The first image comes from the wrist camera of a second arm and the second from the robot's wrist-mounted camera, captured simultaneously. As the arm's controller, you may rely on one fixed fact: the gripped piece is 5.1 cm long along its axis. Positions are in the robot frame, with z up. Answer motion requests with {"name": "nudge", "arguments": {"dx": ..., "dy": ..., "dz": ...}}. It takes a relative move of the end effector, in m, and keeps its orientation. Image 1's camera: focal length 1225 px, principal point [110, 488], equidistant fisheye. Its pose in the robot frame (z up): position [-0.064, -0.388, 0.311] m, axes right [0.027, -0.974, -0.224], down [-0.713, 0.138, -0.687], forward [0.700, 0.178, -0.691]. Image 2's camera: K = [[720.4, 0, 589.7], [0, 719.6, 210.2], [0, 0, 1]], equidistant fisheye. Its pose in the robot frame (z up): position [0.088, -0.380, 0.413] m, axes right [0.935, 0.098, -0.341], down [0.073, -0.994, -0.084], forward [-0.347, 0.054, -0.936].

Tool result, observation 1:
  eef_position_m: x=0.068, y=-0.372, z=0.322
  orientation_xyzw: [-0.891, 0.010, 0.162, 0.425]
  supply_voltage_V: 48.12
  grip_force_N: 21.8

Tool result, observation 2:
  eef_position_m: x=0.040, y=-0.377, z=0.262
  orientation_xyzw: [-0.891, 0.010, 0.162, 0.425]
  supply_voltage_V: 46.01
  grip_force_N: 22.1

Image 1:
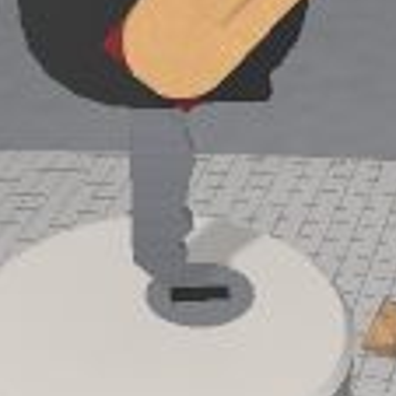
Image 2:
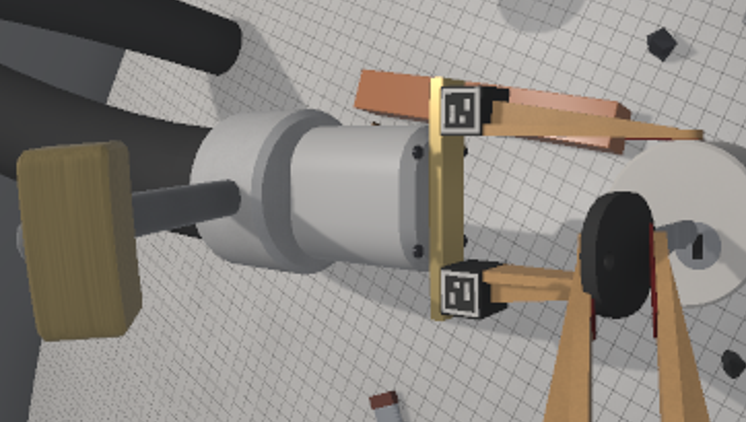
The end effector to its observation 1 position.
{"name": "nudge", "arguments": {"dx": 0.028, "dy": 0.005, "dz": 0.060}}
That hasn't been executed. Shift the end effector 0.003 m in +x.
{"name": "nudge", "arguments": {"dx": 0.003, "dy": 0.000, "dz": 0.000}}
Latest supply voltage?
46.01 V
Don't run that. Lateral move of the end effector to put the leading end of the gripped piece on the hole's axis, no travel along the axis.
{"name": "nudge", "arguments": {"dx": 0.001, "dy": -0.004, "dz": -0.001}}
